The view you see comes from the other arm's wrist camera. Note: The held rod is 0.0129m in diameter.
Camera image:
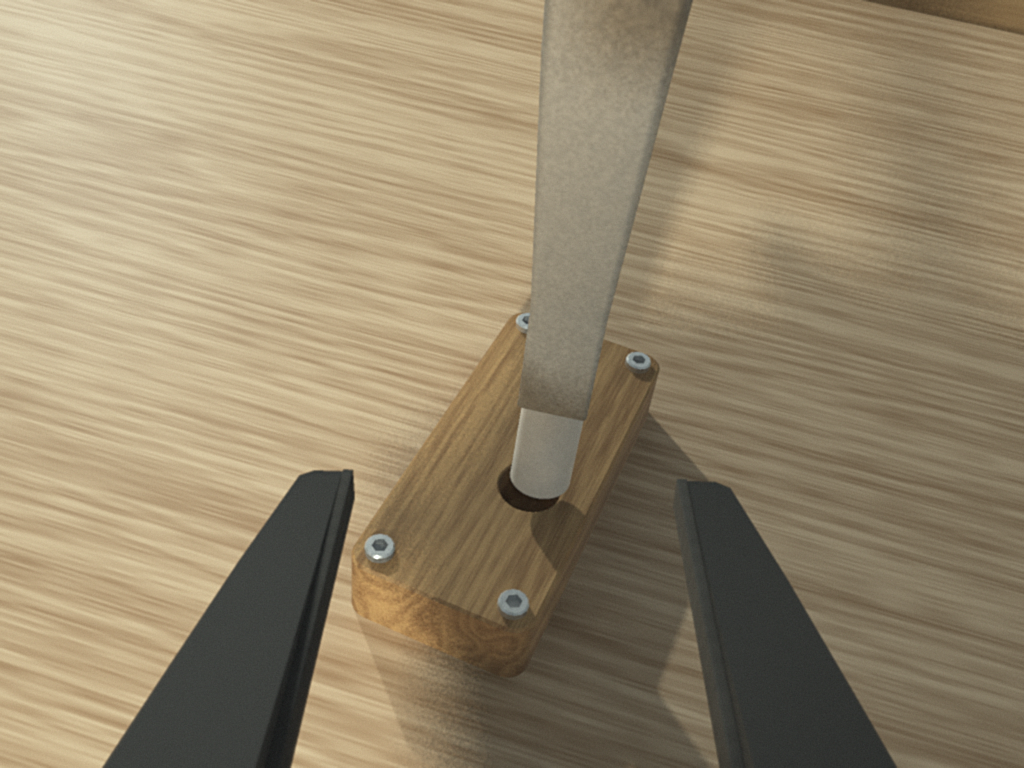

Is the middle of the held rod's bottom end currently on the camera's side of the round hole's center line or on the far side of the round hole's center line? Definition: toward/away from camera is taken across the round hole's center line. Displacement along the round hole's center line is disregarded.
Camera's side

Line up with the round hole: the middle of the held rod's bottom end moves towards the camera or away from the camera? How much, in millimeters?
1.4 mm away

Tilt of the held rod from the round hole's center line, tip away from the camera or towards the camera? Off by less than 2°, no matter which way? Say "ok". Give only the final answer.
Towards

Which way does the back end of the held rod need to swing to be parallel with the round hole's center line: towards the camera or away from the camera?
Towards
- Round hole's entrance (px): (530, 486)
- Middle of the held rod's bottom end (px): (540, 477)
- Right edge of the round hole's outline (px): (561, 492)
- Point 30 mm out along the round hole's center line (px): (546, 389)

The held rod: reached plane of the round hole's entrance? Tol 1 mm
No
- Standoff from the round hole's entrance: 5.2 mm
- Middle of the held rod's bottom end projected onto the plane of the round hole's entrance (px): (537, 492)
